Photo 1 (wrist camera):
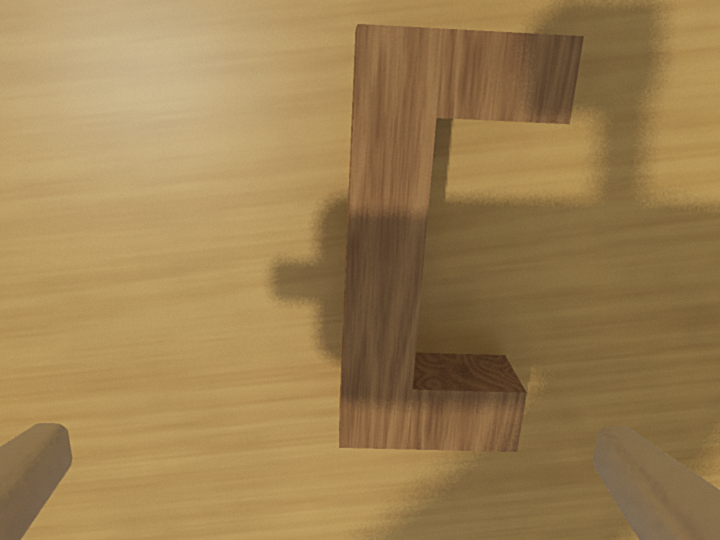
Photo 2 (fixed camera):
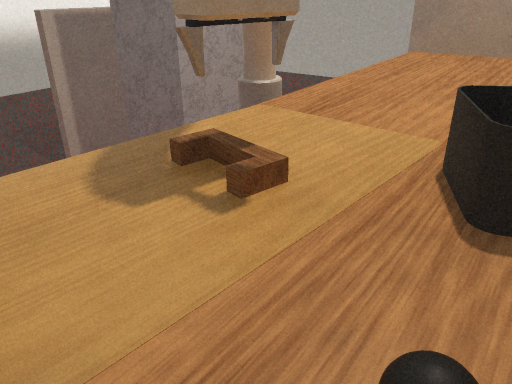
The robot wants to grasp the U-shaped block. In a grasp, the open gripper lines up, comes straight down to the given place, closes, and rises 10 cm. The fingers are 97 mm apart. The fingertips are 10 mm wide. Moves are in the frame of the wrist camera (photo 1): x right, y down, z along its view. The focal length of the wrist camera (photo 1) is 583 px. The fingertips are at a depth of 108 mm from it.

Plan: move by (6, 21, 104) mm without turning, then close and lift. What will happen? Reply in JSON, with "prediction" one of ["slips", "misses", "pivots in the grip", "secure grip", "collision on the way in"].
{"prediction": "collision on the way in"}

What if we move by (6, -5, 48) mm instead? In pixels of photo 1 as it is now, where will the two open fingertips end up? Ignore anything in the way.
(183, 372) and (546, 375)

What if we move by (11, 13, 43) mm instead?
(198, 443) and (571, 445)

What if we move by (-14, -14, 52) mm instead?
(115, 336) and (470, 340)

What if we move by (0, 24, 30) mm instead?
(133, 508) and (544, 508)

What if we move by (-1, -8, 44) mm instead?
(150, 363) and (522, 366)

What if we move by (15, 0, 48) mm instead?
(217, 389) and (578, 392)

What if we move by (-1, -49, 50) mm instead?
(158, 204) and (517, 211)
